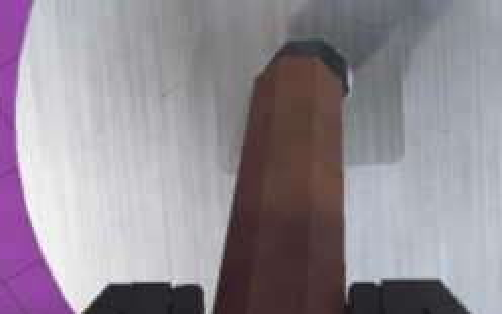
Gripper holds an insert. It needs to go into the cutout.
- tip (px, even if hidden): (298, 93)
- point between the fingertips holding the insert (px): (276, 304)
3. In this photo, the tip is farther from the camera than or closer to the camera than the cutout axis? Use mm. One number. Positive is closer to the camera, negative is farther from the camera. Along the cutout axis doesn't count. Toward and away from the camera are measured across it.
0.3
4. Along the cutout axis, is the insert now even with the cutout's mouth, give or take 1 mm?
no
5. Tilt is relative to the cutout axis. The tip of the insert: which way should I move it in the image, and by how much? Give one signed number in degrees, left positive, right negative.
2°
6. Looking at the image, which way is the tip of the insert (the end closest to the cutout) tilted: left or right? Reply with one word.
right
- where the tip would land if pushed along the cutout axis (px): (298, 78)
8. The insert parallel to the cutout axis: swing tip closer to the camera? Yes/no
no
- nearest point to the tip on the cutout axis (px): (307, 95)
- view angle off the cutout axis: 21 deg
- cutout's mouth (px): (307, 80)
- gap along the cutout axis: 5.0 mm
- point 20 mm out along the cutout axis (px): (309, 149)
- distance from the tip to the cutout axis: 1.2 mm
